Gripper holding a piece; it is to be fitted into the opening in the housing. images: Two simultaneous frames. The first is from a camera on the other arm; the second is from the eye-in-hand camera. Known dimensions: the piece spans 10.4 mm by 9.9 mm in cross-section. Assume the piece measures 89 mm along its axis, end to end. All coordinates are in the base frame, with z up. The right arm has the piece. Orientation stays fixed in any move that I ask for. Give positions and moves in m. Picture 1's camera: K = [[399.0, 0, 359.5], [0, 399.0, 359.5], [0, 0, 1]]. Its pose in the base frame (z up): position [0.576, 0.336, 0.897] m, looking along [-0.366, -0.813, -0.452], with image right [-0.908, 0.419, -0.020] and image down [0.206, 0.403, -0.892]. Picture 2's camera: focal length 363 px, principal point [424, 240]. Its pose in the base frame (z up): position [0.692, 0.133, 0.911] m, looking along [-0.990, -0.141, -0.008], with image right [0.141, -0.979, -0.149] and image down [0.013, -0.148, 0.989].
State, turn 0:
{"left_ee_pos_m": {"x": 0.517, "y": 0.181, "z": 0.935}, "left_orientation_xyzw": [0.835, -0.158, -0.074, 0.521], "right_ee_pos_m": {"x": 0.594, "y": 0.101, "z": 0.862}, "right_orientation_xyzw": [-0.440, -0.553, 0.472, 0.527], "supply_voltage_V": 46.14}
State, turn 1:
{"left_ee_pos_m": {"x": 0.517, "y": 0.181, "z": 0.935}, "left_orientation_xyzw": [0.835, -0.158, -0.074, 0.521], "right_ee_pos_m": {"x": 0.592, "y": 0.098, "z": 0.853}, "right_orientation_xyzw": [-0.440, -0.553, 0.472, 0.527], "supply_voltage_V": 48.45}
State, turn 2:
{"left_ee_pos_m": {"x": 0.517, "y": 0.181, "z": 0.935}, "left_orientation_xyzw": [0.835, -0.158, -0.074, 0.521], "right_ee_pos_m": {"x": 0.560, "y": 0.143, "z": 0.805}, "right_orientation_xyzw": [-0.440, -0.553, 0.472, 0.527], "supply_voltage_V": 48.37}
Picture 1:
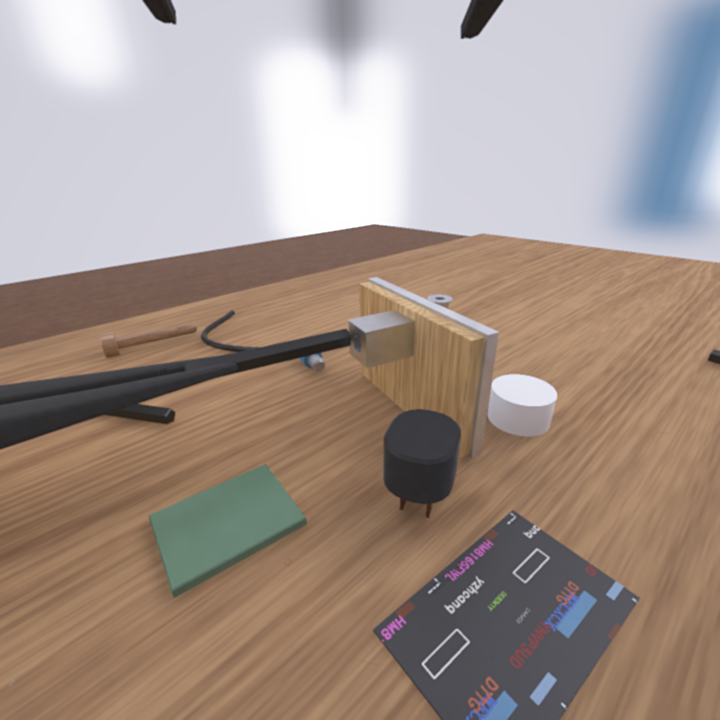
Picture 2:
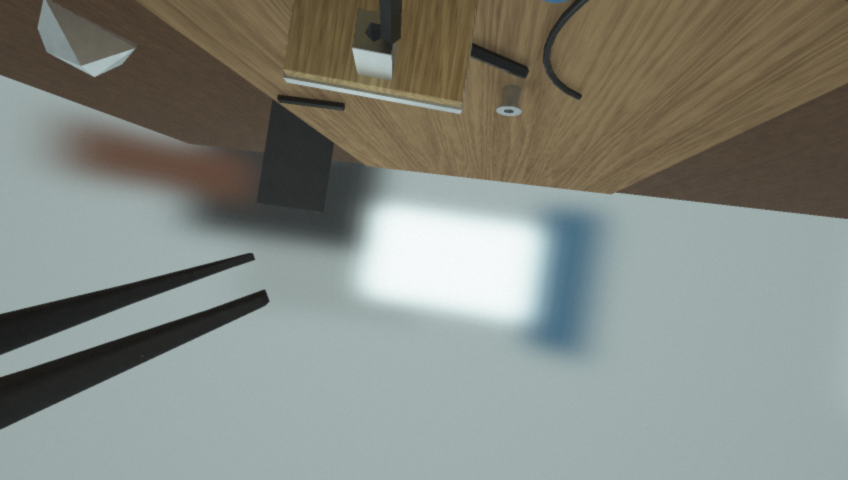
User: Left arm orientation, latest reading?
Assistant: [0.835, -0.158, -0.074, 0.521]
